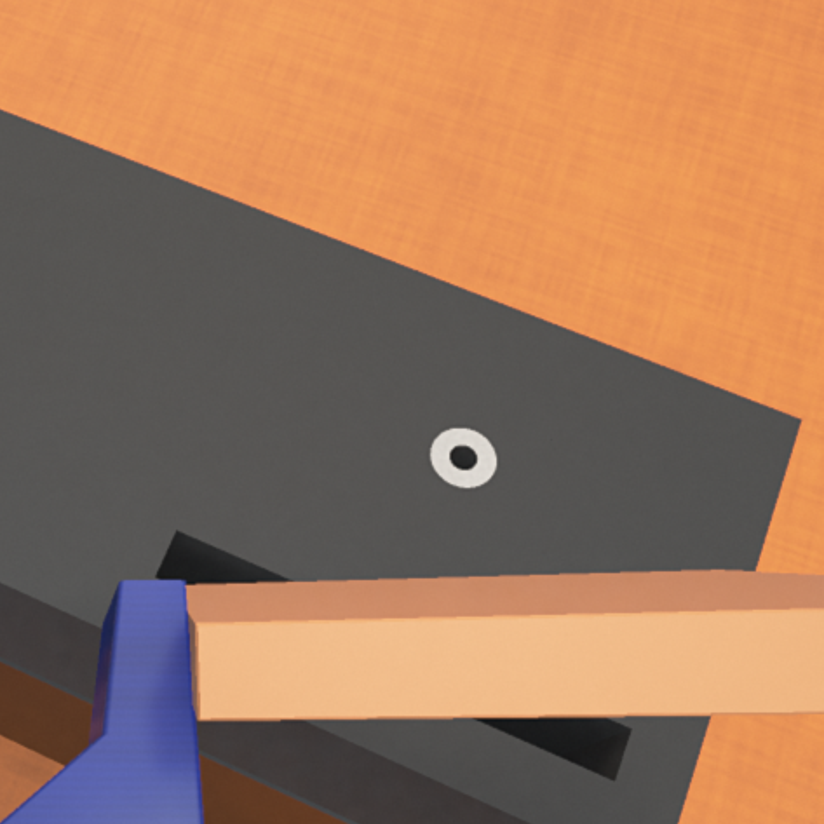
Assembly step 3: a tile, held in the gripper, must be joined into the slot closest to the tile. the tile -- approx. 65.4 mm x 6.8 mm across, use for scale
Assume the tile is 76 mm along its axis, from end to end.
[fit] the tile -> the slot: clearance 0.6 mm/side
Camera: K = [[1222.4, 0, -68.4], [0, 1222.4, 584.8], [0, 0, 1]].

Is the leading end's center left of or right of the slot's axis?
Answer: Right
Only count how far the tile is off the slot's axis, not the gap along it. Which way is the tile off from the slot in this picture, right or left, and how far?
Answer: Right, 0.6 mm
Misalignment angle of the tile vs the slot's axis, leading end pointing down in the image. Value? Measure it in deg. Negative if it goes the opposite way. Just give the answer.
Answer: -20
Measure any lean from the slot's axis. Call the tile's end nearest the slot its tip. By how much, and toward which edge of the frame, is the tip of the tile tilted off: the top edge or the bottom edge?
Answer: 20° toward the top edge
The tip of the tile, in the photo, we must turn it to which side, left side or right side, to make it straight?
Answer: left
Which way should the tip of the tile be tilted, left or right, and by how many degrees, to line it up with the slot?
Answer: Left, 8 degrees
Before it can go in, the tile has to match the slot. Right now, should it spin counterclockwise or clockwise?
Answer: clockwise
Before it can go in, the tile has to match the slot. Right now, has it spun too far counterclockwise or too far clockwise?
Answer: counterclockwise
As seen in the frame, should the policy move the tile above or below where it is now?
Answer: Below
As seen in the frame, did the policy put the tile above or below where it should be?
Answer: Above
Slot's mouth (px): (387, 651)
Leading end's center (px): (435, 605)
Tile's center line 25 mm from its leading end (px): (491, 616)
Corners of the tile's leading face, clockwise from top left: (170, 585), (718, 569), (719, 625), (172, 637)
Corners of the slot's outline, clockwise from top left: (176, 529), (632, 728), (614, 781), (154, 577)
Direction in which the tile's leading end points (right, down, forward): [0.17, -0.03, 0.98]
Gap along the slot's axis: 17.0 mm
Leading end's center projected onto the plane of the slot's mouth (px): (390, 640)
